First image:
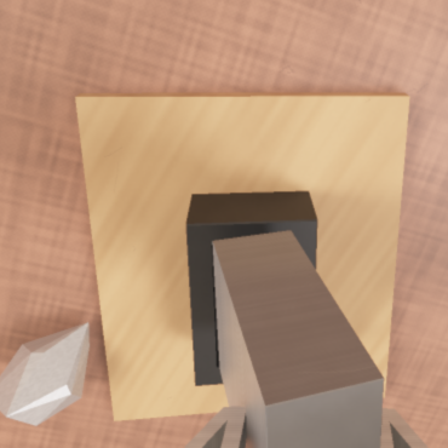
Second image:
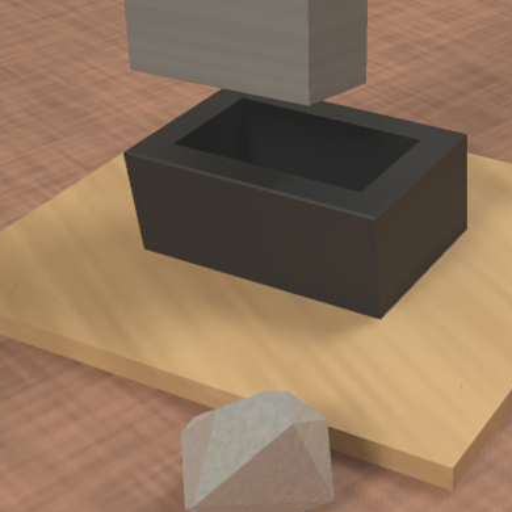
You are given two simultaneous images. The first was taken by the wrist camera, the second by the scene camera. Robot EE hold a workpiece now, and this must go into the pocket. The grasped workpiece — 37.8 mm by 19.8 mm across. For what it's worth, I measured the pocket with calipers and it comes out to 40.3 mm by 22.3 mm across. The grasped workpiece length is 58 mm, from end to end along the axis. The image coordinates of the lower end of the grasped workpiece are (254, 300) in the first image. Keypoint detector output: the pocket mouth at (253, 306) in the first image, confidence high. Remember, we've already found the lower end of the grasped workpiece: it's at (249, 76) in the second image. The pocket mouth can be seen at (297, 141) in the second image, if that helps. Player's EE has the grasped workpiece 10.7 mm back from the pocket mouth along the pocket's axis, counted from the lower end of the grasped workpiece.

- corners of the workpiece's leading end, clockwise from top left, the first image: (212, 240), (290, 230), (291, 353), (219, 368)
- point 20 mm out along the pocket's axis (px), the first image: (255, 353)
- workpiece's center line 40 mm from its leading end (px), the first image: (296, 408)
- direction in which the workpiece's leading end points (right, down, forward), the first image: [-0.32, -0.30, 0.90]
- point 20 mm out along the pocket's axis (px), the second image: (286, 35)
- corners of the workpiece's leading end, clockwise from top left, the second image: (130, 70), (196, 50), (366, 83), (309, 106)
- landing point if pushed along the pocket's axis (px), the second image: (256, 131)
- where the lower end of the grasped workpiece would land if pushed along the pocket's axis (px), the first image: (253, 278)
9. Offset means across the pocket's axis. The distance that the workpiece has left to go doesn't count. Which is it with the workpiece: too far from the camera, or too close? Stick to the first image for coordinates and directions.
Too close to the camera, 9.2 mm.
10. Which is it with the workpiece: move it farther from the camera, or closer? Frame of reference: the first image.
Move it farther from the camera, 9.2 mm.
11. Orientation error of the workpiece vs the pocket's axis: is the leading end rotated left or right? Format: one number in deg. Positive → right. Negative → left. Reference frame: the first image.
-10
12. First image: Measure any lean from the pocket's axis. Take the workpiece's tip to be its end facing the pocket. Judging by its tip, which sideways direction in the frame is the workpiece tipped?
Left
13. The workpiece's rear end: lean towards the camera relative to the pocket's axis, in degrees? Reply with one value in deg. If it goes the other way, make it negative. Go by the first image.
1
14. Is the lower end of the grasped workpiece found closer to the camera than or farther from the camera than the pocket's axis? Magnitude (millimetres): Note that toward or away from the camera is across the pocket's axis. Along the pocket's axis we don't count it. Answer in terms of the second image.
farther, 5.4 mm
